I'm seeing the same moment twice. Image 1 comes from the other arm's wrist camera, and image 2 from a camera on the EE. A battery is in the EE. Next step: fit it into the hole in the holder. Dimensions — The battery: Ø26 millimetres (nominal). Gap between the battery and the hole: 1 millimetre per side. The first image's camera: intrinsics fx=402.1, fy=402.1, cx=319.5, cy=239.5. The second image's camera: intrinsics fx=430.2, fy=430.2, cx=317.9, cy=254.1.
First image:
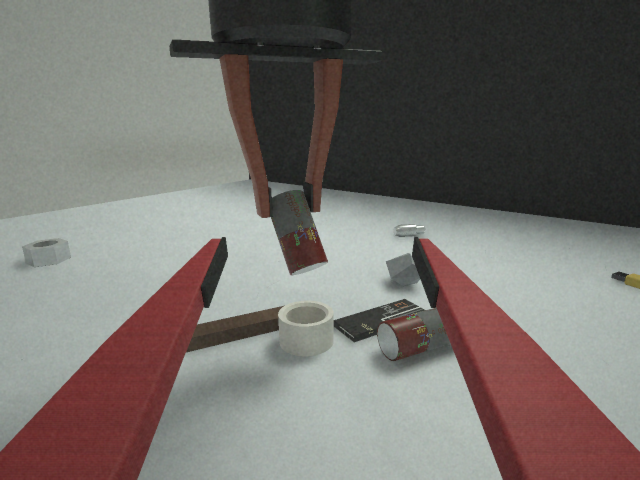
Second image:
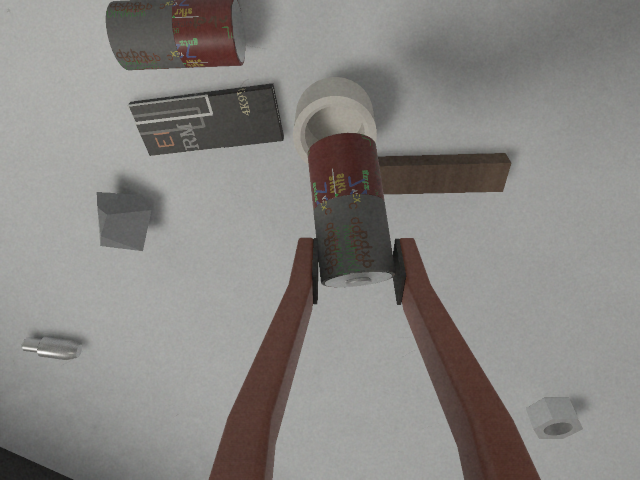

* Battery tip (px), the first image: (309, 268)
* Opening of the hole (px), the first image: (305, 312)
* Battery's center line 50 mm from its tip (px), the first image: (284, 198)
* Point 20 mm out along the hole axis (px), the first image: (305, 286)
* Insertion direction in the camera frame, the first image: [0.02, 0.96, 0.29]
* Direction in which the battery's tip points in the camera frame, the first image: [0.33, 0.93, -0.19]
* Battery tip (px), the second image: (341, 150)
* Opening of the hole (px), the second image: (334, 137)
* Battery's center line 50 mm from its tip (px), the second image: (358, 280)
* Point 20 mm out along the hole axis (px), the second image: (335, 159)
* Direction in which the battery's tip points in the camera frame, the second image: [-0.10, -0.96, 0.26]
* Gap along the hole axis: 38.1 mm
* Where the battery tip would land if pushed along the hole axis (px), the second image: (339, 108)
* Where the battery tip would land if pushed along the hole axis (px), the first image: (310, 322)
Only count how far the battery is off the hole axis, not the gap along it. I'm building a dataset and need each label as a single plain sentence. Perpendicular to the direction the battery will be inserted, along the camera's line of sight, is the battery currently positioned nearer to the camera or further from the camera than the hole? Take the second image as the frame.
It is positioned nearer to the camera.
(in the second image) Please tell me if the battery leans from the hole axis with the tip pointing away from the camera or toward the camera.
Toward
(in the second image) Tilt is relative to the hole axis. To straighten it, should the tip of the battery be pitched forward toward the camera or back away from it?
The tip should be pitched back away from the camera.
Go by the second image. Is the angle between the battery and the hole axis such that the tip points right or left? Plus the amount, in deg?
Left, 4.9°
